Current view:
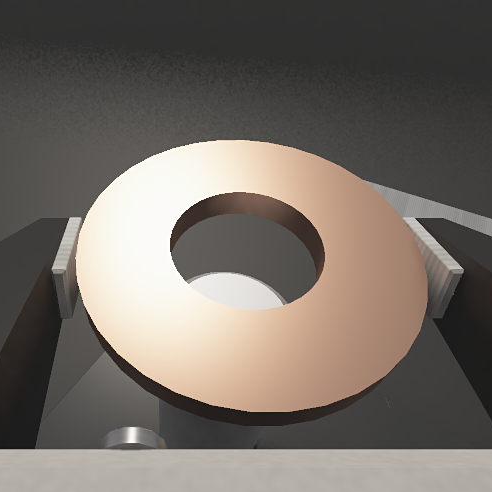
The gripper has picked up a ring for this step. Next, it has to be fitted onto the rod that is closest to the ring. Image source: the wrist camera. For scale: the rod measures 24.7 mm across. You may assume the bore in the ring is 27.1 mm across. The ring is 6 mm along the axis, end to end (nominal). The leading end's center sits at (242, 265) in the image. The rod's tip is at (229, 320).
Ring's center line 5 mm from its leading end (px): (245, 248)
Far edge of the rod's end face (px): (239, 274)
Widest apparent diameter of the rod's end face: 122 px
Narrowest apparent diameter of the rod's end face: 100 px
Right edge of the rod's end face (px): (290, 333)
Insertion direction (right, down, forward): [0.00, 0.64, 0.77]
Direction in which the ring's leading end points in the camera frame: [0.02, 0.62, 0.79]
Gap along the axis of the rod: 1.1 mm
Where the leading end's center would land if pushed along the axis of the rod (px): (241, 269)
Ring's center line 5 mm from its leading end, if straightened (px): (245, 247)

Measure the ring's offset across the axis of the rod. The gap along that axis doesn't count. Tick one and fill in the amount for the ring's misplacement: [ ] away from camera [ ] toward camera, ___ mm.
Away from camera, 11.8 mm

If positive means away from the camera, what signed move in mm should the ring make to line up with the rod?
-11.8 mm

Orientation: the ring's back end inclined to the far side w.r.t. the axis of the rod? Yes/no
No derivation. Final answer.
No

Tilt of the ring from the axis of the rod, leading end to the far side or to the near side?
Far side
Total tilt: 2°
